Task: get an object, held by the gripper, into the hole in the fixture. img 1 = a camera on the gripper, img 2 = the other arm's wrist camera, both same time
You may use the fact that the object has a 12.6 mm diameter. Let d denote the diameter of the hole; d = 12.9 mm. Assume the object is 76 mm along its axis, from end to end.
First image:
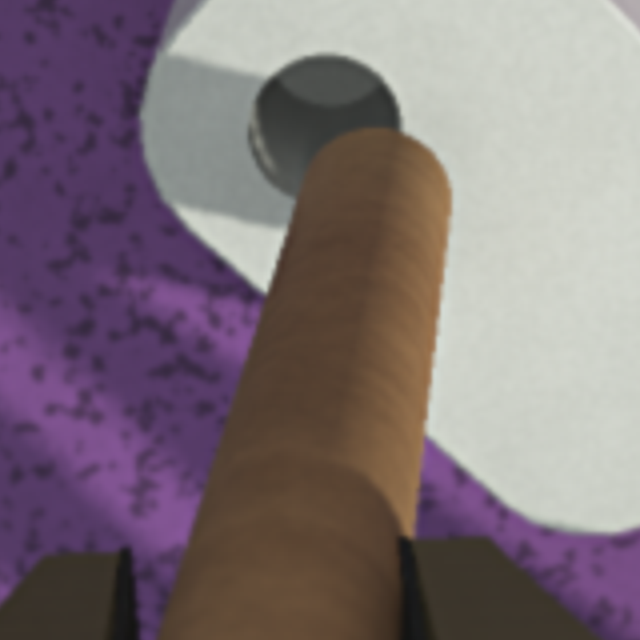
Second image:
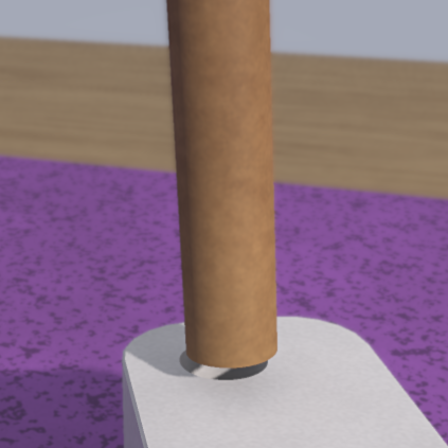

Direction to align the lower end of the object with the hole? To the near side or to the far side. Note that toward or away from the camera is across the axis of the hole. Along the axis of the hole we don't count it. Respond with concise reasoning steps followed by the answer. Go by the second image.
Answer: The second image: tip at (231, 349), hole at (223, 359)
The first image: tip at (375, 202), hole at (324, 131)
Let g be the gap along the axis, d the offset away from the second image's camera, and s the offset to the right in the second image
s ≈ 1.1 mm
In the second image it looks 1.4 mm out along the axis: 0.9 g + 0.44 d = 1.4
In the first image it looks 5.4 mm out along the axis: 0.33 g - 0.74 d - 0.58 s = 5.4
Solving: g = 4.6 mm, d = -6.1 mm
Final answer: far side
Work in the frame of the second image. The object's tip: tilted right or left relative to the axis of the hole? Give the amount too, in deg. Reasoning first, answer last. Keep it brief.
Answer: Tip at (231, 349)
30 mm back along its center line: (223, 131)
If it were straight, that would be at (237, 133)
The difference has a component of 14.5 px left
At about 7.94 px/mm, that's 14.5 / 7.94 = 1.8 mm
Its tail end leans asin(1.8 / 30) = 3° that way, so its tip points right
Final answer: 3 deg right
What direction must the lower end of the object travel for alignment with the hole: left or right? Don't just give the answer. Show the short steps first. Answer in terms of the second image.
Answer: Tip at (231, 349), hole at (223, 359)
Gap along the axis ≈ 4.6 mm
Pushed straight in, it lands at (230, 379)
Its miss has a component of 7.8 px right
Scale that way ≈ 7.03 px/mm
Offset = 7.8 / 7.03 = 1.1 mm
Final answer: left
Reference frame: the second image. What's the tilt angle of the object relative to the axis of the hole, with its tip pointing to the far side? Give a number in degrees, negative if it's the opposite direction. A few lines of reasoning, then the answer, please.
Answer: If it were straight, the object would be seen about 65° from end-on
It's seen about 67° from end-on
Its tail end leans 67 - 65 = 2° to the far side, so its tip points to the near side
Final answer: -2
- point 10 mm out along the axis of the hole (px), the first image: (321, 175)
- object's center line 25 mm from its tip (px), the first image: (346, 334)
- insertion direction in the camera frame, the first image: [0.09, -0.58, 0.81]
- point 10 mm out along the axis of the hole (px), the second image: (225, 296)
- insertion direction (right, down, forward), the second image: [0.00, 0.91, 0.42]
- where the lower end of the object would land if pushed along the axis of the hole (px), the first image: (375, 182)
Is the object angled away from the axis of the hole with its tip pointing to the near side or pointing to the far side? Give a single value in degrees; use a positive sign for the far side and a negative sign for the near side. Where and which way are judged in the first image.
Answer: 0
